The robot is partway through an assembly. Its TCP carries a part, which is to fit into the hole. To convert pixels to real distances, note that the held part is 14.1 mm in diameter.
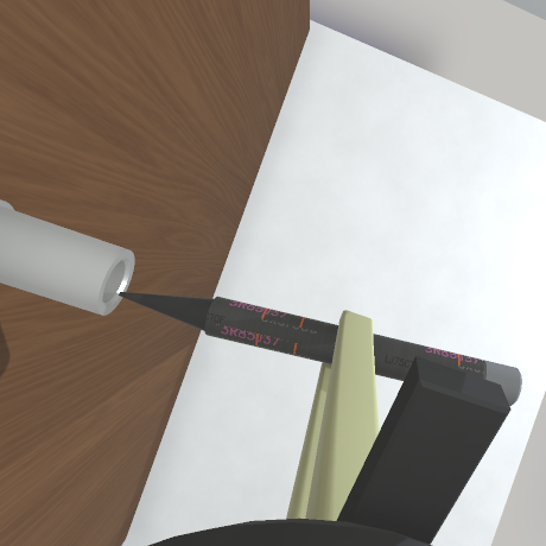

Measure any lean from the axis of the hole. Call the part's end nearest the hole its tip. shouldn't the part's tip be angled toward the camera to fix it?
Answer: yes

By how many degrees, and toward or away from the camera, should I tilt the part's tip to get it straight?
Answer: 6 degrees, toward the camera.

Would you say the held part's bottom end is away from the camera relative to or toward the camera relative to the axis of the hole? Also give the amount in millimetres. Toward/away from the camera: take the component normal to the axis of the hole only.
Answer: Toward, 1.7 mm

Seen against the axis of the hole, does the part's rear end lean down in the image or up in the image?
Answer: Up

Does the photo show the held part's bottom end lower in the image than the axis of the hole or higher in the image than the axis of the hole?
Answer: Lower

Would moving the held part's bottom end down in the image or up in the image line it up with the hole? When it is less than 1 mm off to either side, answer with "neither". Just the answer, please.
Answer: Up

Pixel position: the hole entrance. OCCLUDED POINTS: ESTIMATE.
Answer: (117, 282)

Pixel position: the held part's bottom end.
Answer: (119, 293)

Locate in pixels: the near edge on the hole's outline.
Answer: (109, 279)

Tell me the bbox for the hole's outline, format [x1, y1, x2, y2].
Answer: [104, 261, 128, 303]

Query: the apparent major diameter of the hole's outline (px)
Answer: 46 px

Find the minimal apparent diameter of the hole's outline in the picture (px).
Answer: 16 px

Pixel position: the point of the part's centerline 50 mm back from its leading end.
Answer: (260, 327)

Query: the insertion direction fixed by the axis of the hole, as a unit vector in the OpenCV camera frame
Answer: [-0.93, -0.33, -0.14]

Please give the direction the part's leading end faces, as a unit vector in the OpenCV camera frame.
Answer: [-0.97, -0.24, -0.05]

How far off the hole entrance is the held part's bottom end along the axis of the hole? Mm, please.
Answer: 2.9 mm

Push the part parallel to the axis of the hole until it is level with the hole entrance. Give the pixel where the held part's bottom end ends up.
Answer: (111, 291)

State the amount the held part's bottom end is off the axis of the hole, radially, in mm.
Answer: 3.8 mm
